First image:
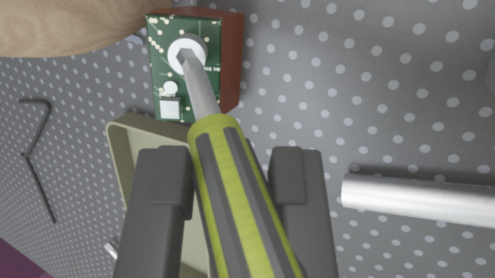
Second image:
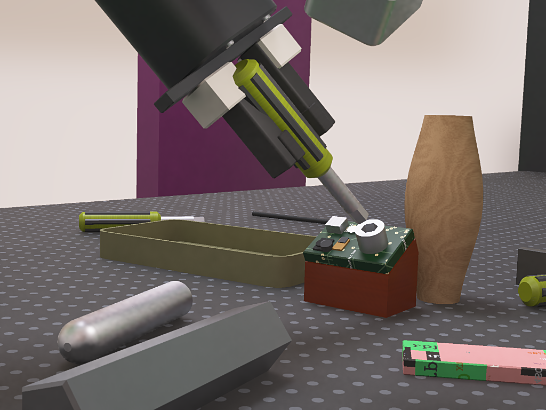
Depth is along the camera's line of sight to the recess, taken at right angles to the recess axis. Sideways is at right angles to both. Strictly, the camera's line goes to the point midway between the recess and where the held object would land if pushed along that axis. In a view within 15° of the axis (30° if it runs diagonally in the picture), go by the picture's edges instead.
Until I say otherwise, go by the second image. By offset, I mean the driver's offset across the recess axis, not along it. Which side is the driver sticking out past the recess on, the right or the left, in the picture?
left

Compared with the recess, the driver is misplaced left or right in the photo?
Left

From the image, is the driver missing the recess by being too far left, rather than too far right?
Yes

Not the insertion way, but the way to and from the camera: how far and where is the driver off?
2.5 mm too close to the camera

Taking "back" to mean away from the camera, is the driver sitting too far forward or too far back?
too far forward

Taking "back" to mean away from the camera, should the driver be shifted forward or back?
back

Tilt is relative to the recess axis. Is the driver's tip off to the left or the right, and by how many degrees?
The right, 21°

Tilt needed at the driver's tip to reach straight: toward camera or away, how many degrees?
Toward, 5°

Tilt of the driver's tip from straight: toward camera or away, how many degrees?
Away, 5°

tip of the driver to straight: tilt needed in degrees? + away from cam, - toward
-5°
